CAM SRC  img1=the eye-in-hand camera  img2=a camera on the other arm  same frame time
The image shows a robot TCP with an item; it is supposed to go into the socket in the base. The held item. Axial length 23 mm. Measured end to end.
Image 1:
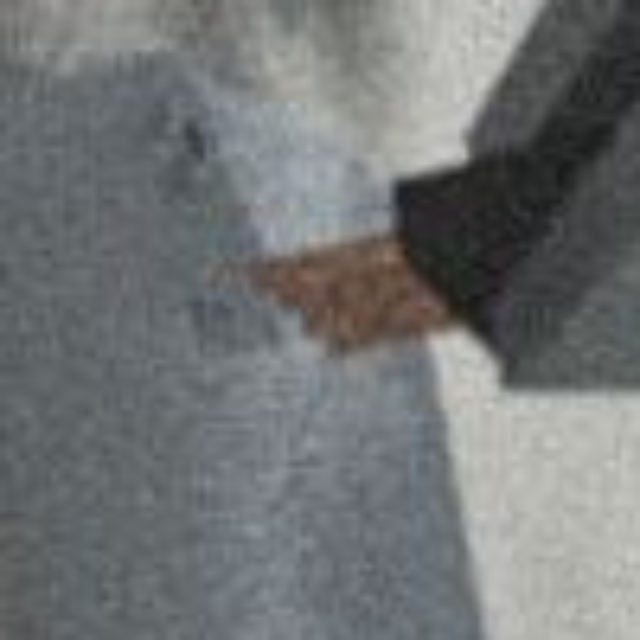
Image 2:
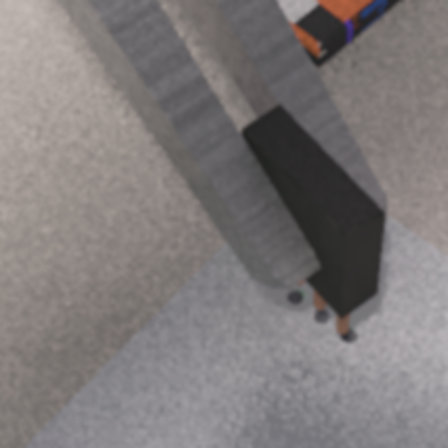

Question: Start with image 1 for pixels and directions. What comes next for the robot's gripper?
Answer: Twist the item 12 degrees counterclockwise, as seen from its tail end. Then push it straight in.
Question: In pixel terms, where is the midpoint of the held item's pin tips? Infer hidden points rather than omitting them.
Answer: (293, 312)
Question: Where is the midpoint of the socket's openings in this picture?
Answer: (240, 327)
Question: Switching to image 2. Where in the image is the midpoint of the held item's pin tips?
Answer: (309, 291)
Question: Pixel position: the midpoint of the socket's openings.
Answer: (308, 306)
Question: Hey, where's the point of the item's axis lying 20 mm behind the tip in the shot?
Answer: (312, 186)
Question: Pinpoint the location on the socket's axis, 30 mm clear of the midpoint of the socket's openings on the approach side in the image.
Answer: (308, 141)
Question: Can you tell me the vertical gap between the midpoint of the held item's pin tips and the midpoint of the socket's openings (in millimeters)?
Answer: 2.8 mm
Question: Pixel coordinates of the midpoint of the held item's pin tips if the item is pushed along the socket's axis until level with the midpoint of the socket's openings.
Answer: (309, 305)
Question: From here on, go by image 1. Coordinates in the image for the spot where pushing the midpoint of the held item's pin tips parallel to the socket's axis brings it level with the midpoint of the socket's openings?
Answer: (239, 325)
